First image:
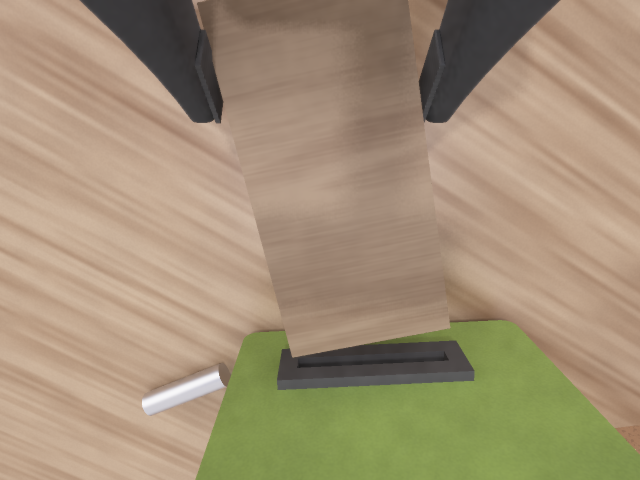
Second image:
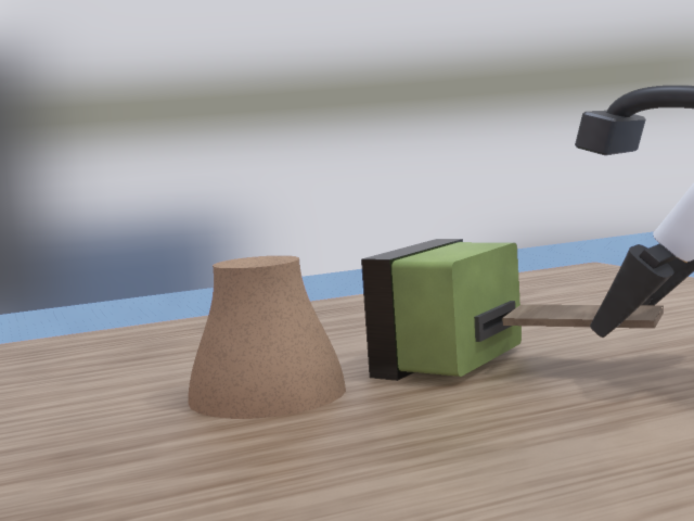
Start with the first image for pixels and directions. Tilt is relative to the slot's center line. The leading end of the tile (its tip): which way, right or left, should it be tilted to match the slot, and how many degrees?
Left, 9°
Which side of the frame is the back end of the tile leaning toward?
Left
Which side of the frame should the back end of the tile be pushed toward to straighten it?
Right
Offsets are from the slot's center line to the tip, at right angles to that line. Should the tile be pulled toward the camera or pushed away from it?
pushed
